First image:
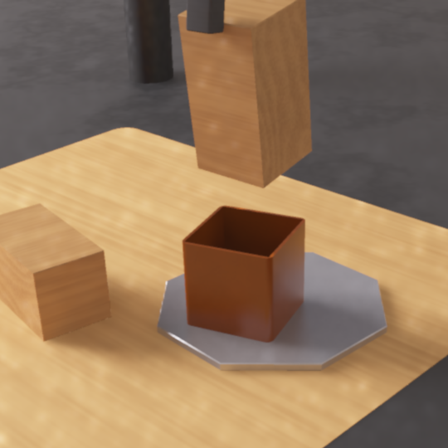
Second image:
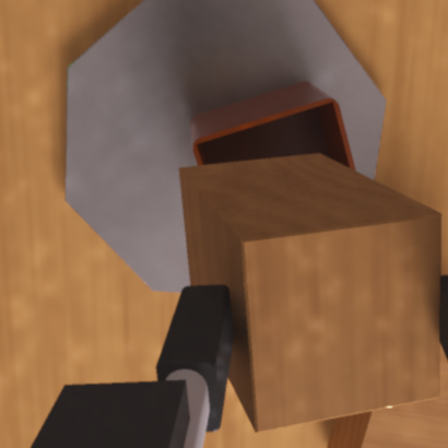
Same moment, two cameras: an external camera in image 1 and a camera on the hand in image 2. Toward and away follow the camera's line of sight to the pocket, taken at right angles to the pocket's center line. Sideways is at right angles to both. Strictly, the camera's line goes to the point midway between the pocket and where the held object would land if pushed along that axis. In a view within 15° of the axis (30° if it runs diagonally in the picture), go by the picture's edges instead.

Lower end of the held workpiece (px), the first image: (254, 160)
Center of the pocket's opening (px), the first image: (244, 230)
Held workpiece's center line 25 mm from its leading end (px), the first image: (250, 111)
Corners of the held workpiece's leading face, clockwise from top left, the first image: (199, 168), (247, 134), (310, 151), (263, 188)
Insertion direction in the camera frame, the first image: [0.04, 0.85, 0.52]
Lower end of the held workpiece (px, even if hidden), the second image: (254, 229)
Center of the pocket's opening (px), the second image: (284, 189)
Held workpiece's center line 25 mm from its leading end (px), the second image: (279, 254)
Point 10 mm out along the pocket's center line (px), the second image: (288, 197)
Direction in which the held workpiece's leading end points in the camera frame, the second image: [-0.28, -0.30, 0.91]
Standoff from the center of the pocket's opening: 30.6 mm
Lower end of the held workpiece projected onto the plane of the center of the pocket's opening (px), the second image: (245, 201)
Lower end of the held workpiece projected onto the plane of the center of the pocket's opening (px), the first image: (255, 219)
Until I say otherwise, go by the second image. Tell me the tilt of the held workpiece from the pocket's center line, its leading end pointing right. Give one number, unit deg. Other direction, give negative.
-9
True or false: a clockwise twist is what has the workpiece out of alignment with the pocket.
True
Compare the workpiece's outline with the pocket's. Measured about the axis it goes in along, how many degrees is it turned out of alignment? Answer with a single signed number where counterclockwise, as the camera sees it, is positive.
-13 degrees
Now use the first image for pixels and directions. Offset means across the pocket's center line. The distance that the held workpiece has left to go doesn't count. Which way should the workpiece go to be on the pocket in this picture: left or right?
left
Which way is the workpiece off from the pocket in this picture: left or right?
right
